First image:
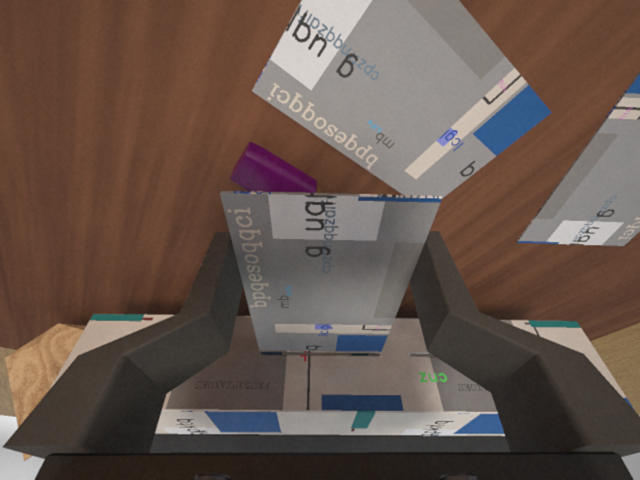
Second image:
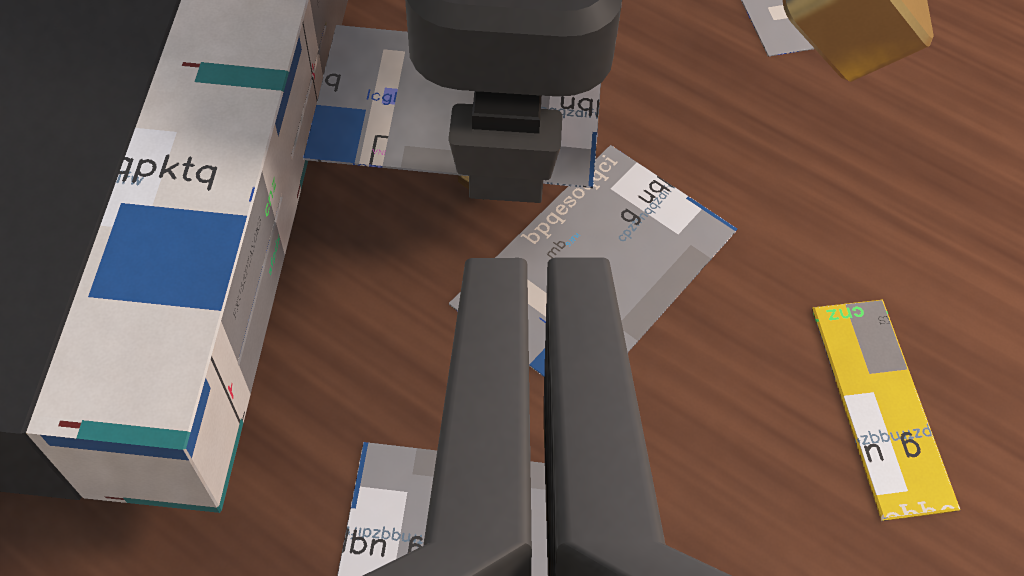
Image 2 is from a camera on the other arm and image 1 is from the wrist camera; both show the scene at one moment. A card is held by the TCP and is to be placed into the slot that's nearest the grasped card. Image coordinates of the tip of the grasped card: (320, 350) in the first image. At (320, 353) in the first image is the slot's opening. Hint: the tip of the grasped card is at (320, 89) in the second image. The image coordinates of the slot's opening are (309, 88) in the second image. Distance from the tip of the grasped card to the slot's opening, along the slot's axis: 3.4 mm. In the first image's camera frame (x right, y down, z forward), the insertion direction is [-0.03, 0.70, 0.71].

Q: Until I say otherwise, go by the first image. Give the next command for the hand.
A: It's lined up and straight, so guide it straight in.
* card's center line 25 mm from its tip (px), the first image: (322, 321)
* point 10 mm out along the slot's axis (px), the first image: (320, 343)
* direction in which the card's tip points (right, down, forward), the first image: [-0.03, 0.70, 0.71]
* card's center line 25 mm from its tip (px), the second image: (400, 97)
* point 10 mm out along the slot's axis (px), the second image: (341, 91)
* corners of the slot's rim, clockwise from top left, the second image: (325, 24), (325, 27), (292, 156), (292, 153)
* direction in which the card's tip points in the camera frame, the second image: [-0.99, -0.10, 0.02]
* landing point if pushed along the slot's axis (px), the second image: (309, 88)
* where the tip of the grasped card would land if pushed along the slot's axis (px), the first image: (320, 353)
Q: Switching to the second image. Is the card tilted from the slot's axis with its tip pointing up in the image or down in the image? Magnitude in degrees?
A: 0°
